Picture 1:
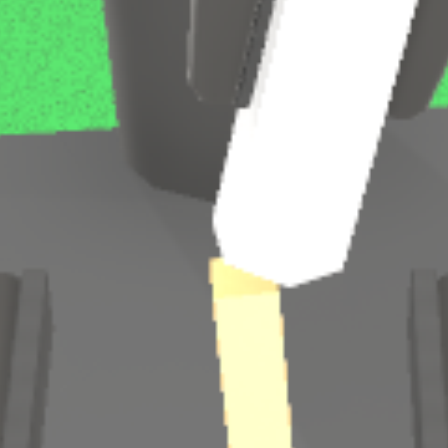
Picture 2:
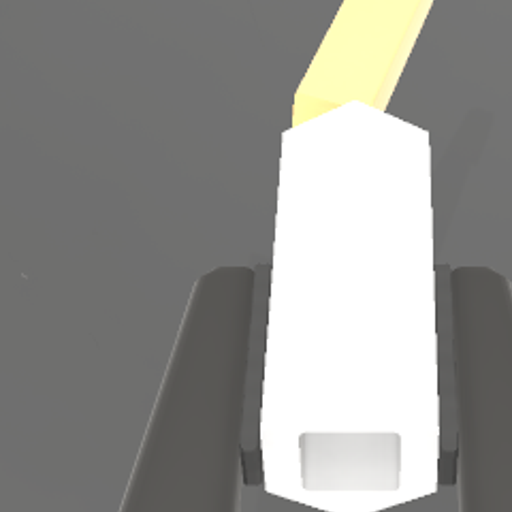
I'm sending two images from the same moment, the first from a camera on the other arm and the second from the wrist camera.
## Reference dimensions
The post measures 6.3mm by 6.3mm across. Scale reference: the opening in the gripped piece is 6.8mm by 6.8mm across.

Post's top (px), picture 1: (244, 275)
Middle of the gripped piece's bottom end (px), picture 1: (276, 247)
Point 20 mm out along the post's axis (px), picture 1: (227, 102)
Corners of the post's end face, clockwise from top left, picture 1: (209, 259), (274, 252), (279, 292), (213, 298)
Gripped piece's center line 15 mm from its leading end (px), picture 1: (309, 116)
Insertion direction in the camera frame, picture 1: [0.07, 0.81, 0.59]
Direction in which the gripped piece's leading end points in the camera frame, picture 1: [-0.21, 0.82, 0.54]
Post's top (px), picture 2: (328, 130)
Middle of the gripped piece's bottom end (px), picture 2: (356, 161)
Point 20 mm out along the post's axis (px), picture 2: (247, 298)
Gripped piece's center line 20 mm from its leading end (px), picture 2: (352, 347)
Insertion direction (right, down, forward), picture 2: [0.27, -0.68, 0.68]
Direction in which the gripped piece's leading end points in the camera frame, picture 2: [0.00, -0.71, 0.71]
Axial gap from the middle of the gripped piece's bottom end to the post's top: 2.9 mm
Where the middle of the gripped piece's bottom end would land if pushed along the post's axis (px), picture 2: (366, 139)
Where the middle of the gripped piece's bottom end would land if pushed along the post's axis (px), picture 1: (278, 271)

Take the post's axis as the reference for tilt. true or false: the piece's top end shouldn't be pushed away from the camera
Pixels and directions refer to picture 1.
true

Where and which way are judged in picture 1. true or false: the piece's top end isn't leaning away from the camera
false

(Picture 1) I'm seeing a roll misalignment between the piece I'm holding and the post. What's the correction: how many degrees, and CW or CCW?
7° CW

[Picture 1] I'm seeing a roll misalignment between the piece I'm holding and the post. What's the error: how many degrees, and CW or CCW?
7° CCW

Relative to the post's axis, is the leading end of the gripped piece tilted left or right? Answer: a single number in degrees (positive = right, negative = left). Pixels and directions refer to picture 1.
-16

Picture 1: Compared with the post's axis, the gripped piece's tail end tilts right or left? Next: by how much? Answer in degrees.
16 degrees right

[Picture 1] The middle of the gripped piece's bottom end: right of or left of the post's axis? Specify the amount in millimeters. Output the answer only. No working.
3.3 mm right

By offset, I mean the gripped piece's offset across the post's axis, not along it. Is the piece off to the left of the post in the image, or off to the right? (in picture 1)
It's off to the right.
